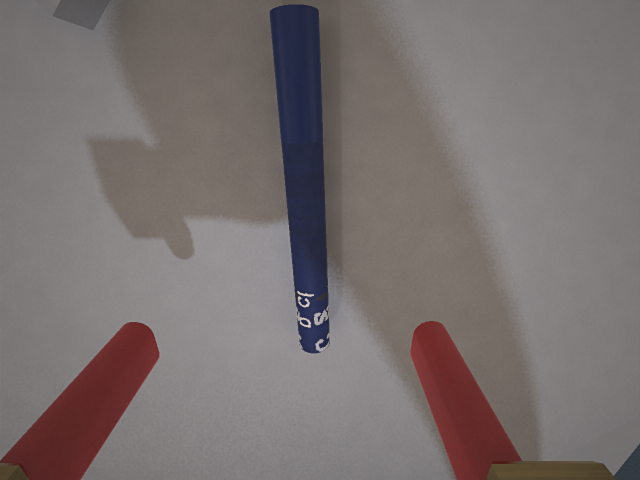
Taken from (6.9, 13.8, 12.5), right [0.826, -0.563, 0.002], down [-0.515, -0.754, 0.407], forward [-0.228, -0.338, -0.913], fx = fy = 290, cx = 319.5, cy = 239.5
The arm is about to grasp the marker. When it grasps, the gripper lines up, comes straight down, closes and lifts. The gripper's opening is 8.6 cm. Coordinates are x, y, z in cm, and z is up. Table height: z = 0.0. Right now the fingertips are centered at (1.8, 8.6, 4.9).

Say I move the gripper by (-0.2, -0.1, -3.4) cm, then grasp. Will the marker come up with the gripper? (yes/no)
no

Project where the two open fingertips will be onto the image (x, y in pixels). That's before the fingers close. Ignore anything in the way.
(194, 289) and (384, 289)

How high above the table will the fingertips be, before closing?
1.5 cm
